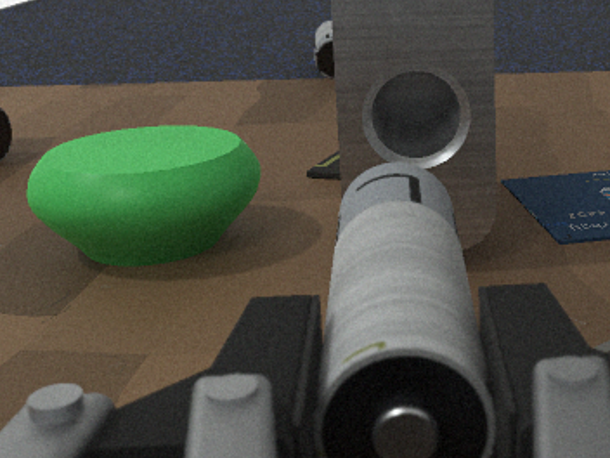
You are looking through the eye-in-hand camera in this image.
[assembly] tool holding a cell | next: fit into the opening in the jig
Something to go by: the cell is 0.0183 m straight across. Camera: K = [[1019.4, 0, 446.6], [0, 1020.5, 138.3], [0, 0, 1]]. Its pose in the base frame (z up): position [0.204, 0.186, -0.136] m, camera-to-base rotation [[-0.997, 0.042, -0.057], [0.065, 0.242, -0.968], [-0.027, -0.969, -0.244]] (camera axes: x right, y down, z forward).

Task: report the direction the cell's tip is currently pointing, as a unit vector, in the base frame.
[0.00, -1.00, 0.01]

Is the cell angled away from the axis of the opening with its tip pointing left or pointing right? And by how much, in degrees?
0 deg

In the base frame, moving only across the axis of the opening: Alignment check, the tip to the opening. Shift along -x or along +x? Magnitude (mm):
-x, 5.4 mm

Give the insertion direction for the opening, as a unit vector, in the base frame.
[0.00, -1.00, 0.00]

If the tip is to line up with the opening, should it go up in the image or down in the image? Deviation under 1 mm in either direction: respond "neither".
Up

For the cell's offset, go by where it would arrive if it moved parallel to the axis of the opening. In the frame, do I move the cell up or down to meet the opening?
up
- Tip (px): (396, 216)
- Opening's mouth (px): (416, 116)
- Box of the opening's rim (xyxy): [371, 72, 461, 160]
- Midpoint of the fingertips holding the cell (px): (402, 359)
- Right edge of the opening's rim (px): (461, 116)
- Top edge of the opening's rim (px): (416, 72)
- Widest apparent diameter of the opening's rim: 90 px
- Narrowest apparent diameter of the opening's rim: 87 px
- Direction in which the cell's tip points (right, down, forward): [-0.06, -0.25, 0.97]

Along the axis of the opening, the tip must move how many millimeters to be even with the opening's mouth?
Can't tell exactly from nearly end-on: about 50 to 73 mm. A look from the side would settle it.
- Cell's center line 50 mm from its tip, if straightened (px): (404, 356)
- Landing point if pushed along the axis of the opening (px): (391, 132)
